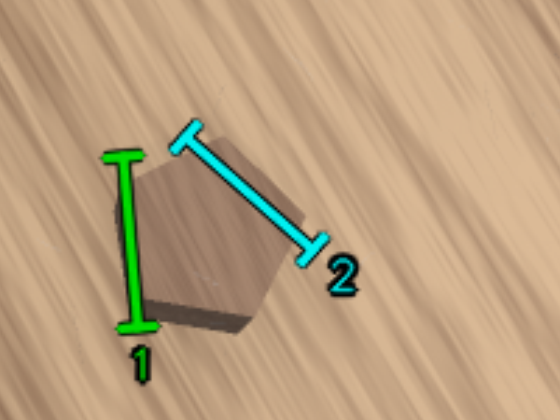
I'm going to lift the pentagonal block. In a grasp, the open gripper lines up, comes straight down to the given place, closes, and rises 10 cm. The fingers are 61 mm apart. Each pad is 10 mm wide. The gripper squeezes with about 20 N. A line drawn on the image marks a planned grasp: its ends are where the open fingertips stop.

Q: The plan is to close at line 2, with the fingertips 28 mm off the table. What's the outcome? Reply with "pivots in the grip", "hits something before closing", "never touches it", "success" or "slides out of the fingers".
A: success
